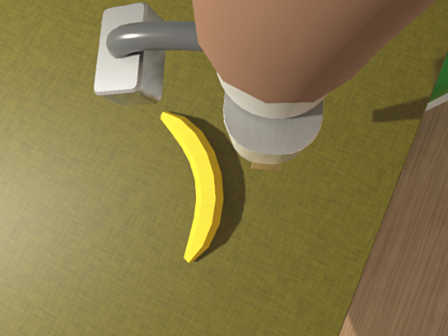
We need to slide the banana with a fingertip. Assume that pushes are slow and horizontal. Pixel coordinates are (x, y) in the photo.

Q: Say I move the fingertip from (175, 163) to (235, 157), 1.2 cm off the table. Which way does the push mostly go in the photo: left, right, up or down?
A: right

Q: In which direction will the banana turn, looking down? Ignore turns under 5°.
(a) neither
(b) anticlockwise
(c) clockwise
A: c
